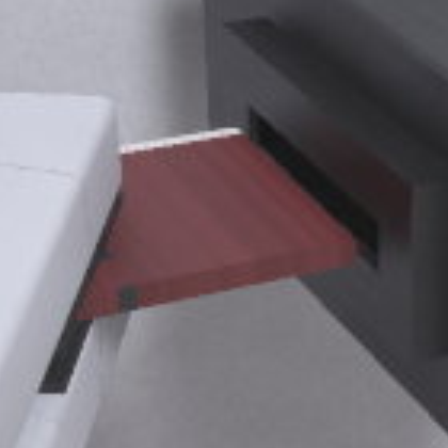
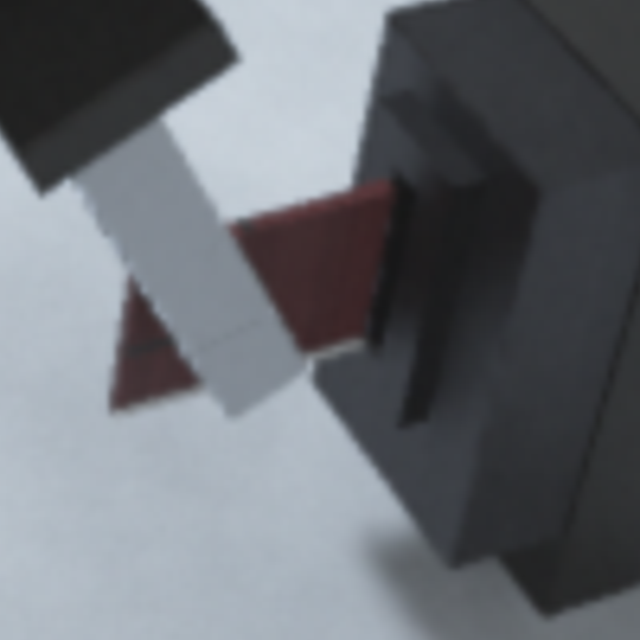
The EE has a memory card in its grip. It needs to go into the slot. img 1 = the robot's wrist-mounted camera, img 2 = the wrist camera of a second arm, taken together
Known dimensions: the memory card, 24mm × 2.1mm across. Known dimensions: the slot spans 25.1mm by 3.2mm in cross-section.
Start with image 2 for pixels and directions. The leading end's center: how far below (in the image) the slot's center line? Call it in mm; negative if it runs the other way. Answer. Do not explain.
-0.6
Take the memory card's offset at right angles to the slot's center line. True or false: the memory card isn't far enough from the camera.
True
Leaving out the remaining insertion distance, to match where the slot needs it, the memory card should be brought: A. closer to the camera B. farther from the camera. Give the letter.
B
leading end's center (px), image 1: (294, 191)
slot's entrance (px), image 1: (310, 184)
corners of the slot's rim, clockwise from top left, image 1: (250, 112), (376, 228), (376, 263), (251, 145)
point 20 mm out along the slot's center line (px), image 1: (74, 228)
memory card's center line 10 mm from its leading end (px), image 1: (179, 213)
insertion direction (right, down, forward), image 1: [0.84, -0.23, 0.49]
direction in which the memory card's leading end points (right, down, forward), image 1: [0.84, -0.23, 0.49]
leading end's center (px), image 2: (374, 264)
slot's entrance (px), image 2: (386, 266)
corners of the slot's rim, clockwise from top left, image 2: (397, 174), (412, 193), (376, 355), (362, 336)
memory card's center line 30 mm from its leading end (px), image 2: (138, 331)
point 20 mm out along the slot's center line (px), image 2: (232, 310)
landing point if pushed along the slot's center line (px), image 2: (387, 260)
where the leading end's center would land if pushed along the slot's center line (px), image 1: (314, 187)
